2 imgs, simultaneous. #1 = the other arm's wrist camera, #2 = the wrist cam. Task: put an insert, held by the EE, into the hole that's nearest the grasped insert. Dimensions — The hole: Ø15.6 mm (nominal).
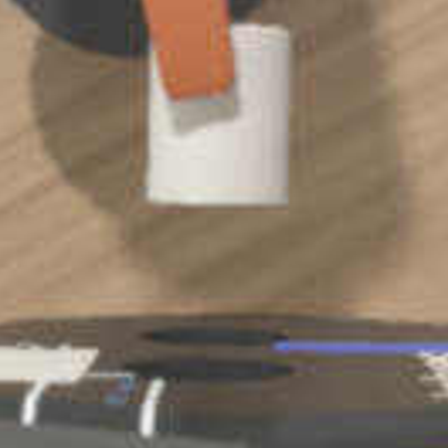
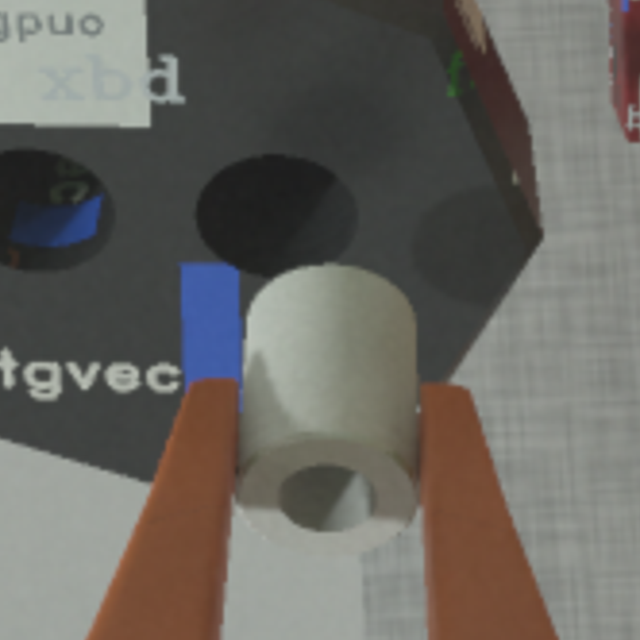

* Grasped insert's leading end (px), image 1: (217, 200)
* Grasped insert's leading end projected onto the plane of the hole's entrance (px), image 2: (333, 220)
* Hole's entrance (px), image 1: (213, 336)
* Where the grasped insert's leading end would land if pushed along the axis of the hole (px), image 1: (216, 330)
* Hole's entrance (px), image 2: (276, 217)
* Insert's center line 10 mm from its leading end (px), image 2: (329, 415)
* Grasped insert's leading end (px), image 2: (331, 326)
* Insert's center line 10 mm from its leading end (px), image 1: (219, 107)
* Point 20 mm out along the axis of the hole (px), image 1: (215, 142)
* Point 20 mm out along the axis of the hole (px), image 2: (267, 377)
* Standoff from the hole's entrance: 13.7 mm
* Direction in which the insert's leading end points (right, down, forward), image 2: [0.02, -0.52, 0.86]
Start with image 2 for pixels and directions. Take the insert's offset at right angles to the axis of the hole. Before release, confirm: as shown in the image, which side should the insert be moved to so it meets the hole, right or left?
Left
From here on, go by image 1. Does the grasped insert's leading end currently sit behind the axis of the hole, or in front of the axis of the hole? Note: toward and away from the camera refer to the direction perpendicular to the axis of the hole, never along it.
Behind
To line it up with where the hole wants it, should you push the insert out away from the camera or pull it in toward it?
Pull in
